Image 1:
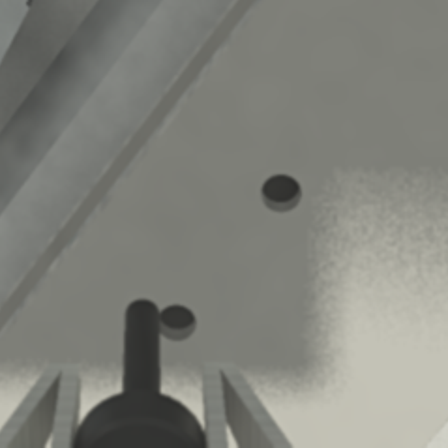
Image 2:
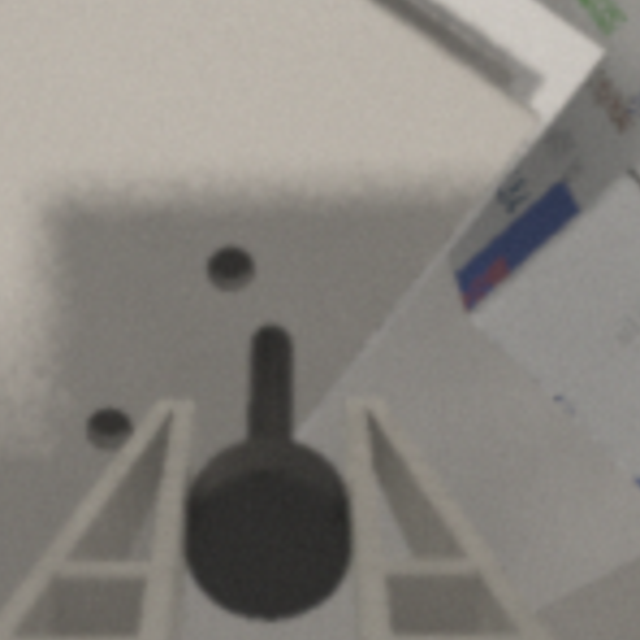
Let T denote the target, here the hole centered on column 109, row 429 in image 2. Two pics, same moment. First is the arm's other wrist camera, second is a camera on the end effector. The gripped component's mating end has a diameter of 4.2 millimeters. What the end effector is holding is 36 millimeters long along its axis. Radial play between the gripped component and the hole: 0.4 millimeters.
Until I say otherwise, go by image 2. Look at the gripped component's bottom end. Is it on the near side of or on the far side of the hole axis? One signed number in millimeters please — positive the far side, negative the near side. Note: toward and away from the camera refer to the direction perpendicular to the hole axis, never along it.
-12.9
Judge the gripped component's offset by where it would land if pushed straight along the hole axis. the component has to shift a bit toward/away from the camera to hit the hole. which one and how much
away, 12.9 mm
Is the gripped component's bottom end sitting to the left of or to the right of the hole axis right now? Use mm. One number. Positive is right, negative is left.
16.1
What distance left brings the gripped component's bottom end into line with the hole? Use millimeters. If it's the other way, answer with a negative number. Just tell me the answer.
16.1
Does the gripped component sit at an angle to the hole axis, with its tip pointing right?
yes
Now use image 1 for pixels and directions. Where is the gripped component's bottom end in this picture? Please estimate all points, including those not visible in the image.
(142, 312)
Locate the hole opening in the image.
(281, 193)
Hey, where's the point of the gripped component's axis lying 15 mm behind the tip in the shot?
(141, 374)
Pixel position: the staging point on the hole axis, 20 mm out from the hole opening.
(287, 262)
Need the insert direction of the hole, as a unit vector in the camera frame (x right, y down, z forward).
[0.05, -0.24, 0.97]
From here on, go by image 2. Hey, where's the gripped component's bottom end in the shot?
(271, 341)
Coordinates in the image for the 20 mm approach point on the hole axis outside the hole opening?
(99, 539)
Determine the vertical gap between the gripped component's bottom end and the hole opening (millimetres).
6.8 mm
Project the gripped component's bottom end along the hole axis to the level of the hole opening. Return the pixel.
(268, 310)
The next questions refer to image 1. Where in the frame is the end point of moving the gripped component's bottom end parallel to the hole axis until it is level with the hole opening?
(145, 288)
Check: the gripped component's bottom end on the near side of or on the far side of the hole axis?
far side
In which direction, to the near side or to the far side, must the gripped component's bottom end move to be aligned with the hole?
near side
